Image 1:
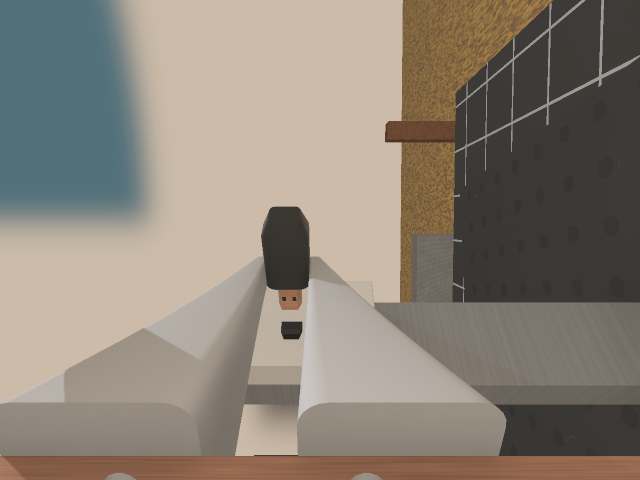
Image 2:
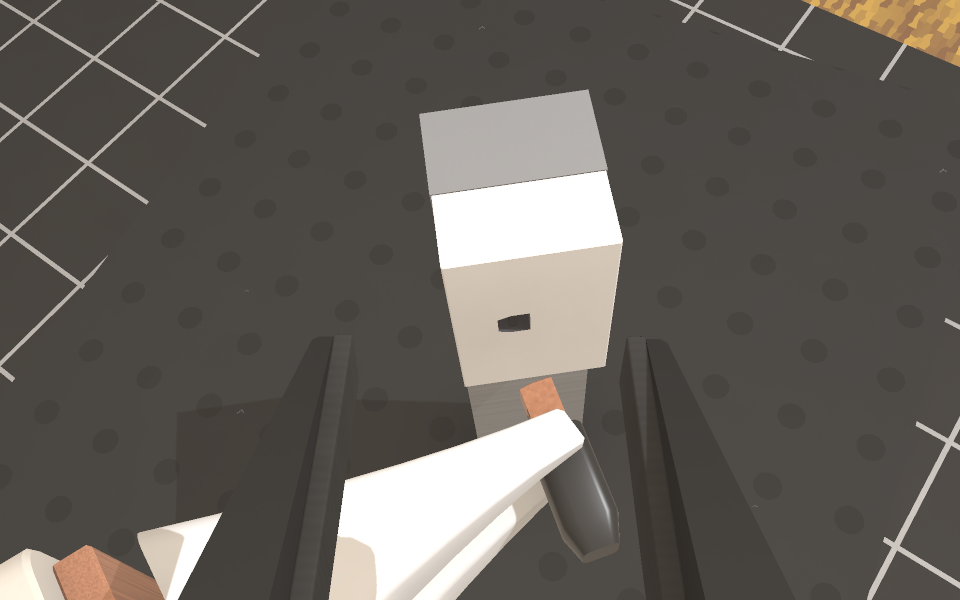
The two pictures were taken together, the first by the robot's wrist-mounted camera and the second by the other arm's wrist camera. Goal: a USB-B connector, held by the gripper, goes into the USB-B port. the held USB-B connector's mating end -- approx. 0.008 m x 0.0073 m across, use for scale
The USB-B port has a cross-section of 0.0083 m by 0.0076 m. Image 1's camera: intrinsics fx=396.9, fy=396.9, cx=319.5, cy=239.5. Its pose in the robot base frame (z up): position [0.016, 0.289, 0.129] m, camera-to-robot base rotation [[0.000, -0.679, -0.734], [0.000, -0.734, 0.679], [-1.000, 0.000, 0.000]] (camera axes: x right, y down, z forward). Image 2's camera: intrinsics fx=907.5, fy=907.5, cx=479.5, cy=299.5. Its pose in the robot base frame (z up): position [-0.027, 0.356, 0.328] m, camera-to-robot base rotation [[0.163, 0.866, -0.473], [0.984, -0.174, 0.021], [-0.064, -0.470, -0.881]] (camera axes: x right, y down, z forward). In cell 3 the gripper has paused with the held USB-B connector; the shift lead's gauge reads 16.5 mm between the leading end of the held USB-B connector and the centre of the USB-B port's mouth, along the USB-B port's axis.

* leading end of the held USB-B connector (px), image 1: [290, 302]
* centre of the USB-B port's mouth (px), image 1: [291, 330]
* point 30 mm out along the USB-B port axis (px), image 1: [286, 286]
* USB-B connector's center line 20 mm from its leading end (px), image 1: [287, 260]
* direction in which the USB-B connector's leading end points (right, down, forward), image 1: [0.00, 0.79, 0.62]
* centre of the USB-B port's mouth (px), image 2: [514, 323]
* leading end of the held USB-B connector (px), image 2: [535, 388]
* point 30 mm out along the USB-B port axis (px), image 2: [534, 446]
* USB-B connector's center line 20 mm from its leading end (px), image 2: [567, 469]
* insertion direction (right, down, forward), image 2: [-0.13, -0.87, 0.47]
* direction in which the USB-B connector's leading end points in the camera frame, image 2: [-0.32, -0.82, 0.47]
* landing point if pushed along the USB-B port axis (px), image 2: [524, 323]
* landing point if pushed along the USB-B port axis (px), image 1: [293, 325]
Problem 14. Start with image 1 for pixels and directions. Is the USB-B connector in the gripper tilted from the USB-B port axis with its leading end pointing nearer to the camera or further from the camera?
nearer
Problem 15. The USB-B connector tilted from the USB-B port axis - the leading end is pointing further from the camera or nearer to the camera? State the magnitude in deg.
11.1° nearer
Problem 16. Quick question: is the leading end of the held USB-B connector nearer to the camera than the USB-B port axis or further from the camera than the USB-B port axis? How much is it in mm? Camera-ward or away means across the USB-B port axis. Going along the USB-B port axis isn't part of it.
2 mm further
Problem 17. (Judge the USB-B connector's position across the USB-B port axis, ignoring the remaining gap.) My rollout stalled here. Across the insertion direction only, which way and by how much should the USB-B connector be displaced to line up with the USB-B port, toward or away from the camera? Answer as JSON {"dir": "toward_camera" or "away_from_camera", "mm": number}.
{"dir": "toward_camera", "mm": 2}
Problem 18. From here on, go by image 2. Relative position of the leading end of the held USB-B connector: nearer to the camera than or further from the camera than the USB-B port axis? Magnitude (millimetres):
1 mm further
